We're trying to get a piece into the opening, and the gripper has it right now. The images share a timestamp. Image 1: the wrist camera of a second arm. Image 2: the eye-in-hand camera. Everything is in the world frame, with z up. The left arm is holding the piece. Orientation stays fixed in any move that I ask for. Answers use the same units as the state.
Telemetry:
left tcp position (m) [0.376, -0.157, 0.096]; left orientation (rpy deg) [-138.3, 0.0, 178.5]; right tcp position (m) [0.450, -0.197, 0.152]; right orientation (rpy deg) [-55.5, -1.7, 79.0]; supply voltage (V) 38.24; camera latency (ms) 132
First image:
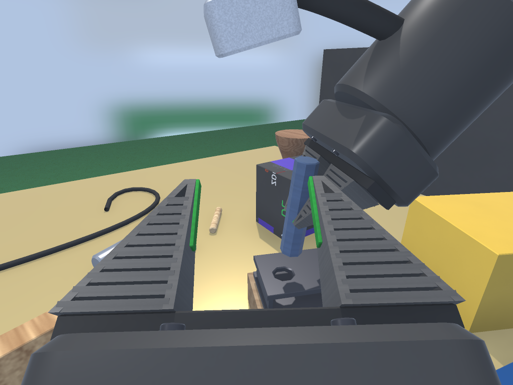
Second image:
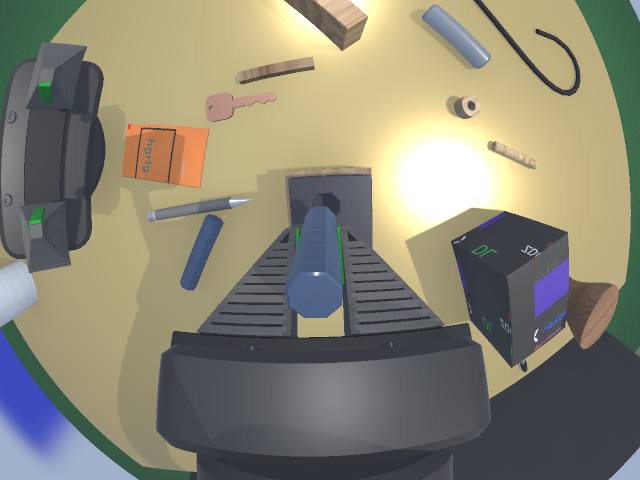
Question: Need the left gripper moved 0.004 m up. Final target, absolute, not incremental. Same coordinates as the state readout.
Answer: [0.376, -0.157, 0.100]
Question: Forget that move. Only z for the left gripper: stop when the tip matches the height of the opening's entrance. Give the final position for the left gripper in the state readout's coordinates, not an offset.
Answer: [0.376, -0.157, 0.075]
